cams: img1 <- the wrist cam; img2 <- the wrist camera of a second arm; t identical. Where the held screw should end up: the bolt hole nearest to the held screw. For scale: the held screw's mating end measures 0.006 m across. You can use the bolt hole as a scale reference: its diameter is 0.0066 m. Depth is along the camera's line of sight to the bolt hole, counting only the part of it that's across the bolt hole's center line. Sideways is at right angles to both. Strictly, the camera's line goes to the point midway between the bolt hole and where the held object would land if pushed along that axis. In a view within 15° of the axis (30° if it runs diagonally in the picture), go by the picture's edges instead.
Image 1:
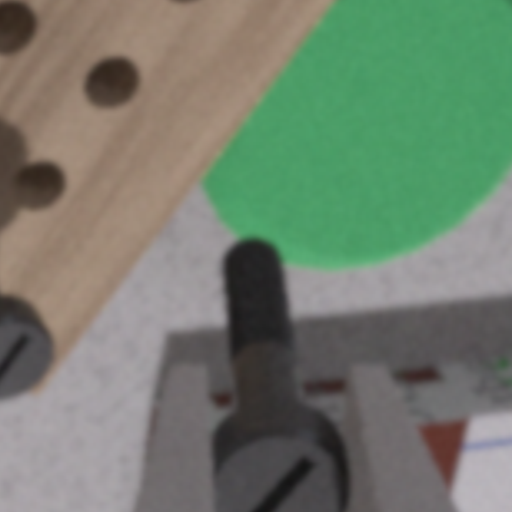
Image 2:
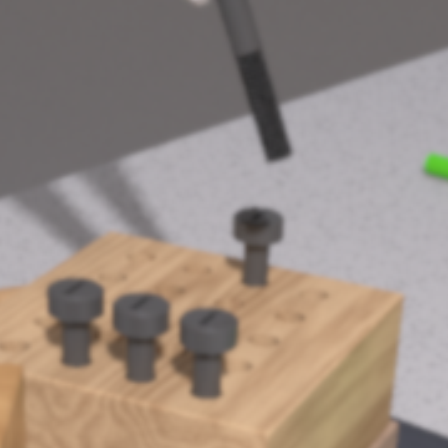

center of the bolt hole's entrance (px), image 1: (112, 82)
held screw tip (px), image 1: (252, 263)
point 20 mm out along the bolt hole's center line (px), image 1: (175, 174)
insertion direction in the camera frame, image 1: [-0.33, -0.58, 0.75]
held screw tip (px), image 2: (279, 157)
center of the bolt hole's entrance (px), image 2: (263, 340)
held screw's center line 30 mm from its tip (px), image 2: (233, 2)
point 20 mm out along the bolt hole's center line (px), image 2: (269, 248)
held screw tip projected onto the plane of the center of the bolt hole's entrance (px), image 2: (268, 338)
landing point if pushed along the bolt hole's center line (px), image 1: (121, 76)
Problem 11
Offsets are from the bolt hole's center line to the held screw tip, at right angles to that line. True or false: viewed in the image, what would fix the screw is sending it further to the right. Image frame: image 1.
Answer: False
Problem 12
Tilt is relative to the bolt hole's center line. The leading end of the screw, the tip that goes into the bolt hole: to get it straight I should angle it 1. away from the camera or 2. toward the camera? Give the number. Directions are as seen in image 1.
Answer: 2
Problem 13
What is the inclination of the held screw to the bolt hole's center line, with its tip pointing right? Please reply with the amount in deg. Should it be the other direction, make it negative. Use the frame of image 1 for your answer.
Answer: 12.2
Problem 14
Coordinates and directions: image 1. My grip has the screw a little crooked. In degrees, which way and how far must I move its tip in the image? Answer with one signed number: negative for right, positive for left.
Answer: 12.2°
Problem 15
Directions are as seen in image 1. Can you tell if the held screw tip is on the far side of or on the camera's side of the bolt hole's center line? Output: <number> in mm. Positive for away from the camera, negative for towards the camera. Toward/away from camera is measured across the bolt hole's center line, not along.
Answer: 0.0
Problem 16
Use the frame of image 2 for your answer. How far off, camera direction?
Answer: 0.9 mm too far from the camera.
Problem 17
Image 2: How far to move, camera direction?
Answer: 0.9 mm toward the camera.
